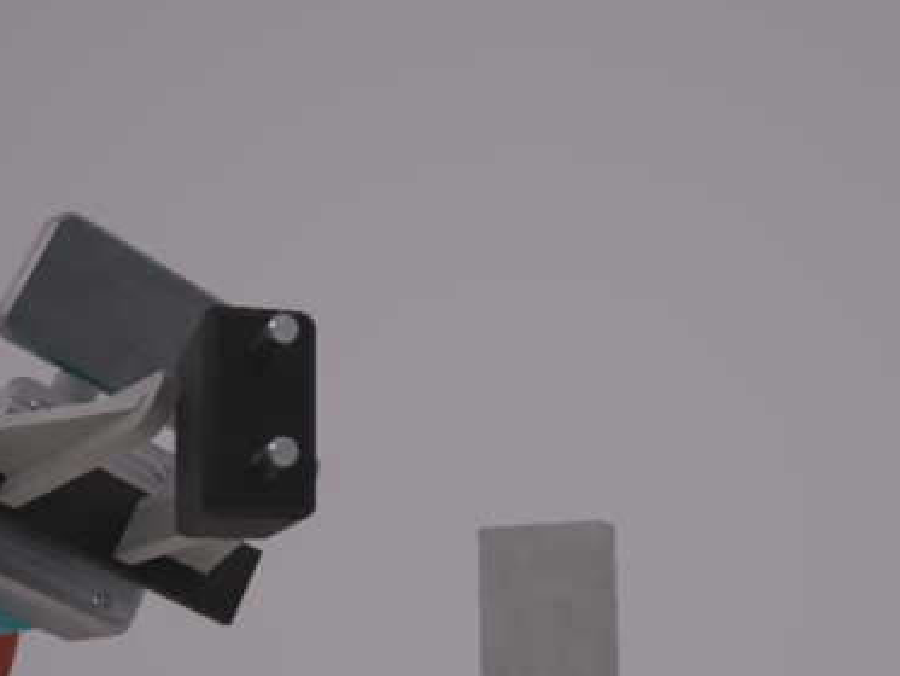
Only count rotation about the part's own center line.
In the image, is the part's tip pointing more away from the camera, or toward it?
Toward

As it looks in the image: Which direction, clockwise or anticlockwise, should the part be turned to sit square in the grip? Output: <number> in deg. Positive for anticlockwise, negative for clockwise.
-25

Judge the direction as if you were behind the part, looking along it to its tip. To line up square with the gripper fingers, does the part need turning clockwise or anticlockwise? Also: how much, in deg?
Anticlockwise, 25°
